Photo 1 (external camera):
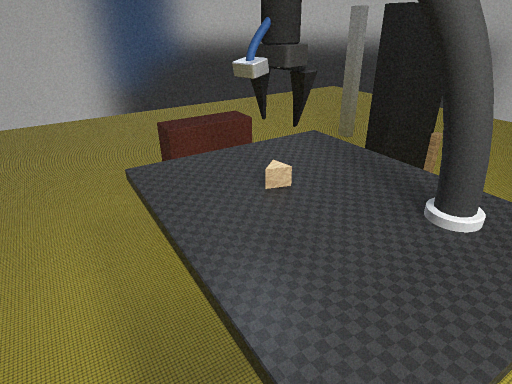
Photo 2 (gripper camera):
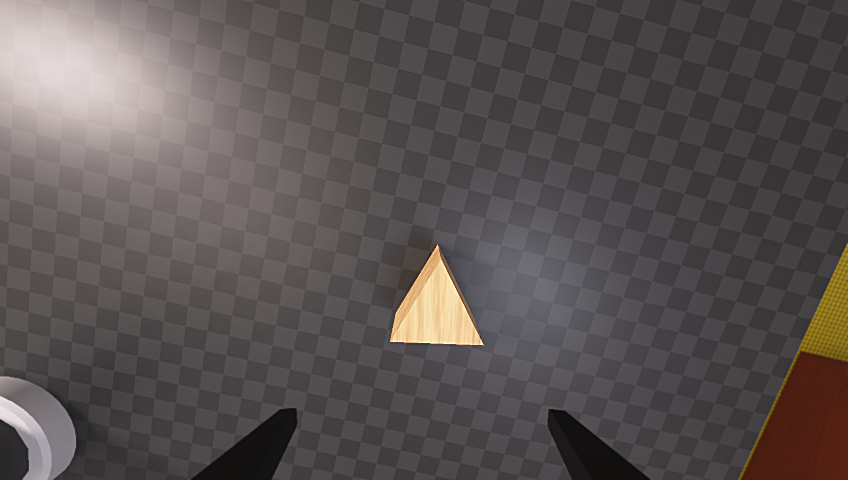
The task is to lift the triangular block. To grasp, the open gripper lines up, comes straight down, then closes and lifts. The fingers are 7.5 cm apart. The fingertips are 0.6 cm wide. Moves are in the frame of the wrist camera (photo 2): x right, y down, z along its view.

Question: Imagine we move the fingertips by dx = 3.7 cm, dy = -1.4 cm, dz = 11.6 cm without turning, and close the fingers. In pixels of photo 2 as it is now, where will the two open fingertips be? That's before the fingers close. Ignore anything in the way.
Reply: (421, 301) and (539, 301)

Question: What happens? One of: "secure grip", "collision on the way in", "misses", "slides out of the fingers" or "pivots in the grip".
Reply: collision on the way in

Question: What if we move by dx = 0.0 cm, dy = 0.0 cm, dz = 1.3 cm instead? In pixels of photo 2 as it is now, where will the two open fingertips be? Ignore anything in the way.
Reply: (311, 395) and (533, 397)
